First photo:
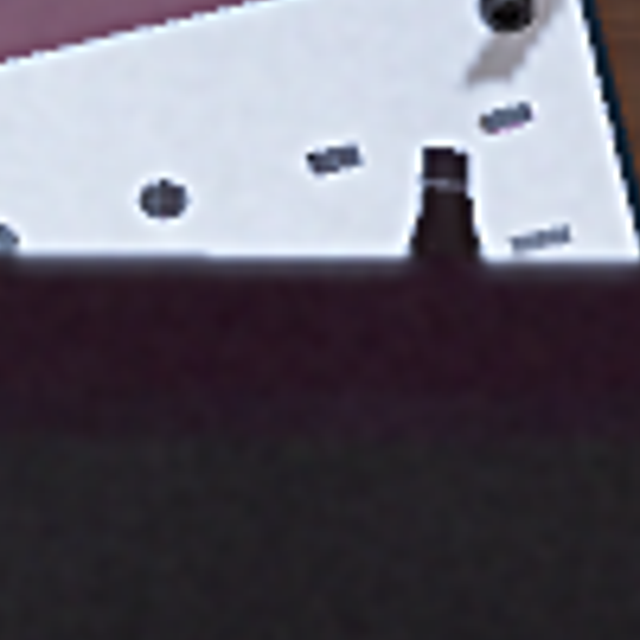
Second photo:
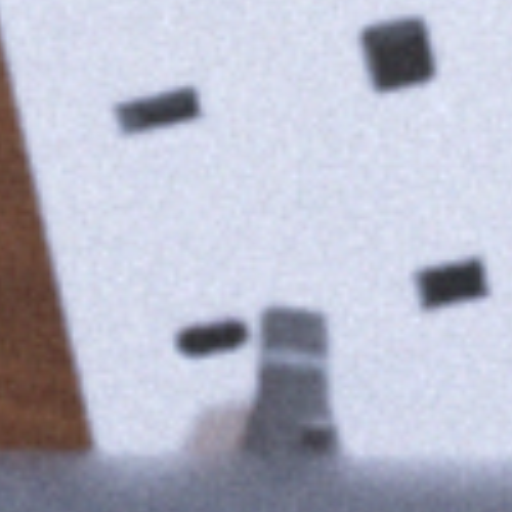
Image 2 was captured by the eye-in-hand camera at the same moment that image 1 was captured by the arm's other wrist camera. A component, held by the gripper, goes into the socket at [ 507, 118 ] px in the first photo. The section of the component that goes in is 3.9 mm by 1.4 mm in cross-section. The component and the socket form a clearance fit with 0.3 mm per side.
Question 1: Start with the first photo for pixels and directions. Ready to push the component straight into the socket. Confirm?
Not yet. Swing the component's rear end 2° to the right and 20° further from the camera, pivoting on its leading end. Twist it 22° anticlockwise, as seen from its rear end. Shift the component 5.2 mm to the right and 0.6 mm nearer to the camera. Then guide it straight in.
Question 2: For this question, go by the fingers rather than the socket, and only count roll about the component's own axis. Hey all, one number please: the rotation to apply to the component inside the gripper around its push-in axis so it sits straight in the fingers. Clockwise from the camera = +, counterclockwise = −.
-7°
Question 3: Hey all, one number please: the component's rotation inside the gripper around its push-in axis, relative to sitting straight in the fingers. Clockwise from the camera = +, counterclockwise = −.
7°
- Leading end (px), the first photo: x=446, y=156
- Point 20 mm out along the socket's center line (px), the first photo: x=536, y=287
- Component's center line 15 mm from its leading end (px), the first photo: x=445, y=225
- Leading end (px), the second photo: x=294, y=318
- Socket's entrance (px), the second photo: x=210, y=339
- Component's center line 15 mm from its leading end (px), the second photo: x=292, y=414
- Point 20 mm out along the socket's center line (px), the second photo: x=161, y=342
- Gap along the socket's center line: 2.7 mm
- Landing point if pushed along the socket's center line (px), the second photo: x=299, y=318
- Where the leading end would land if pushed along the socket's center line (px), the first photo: x=443, y=134
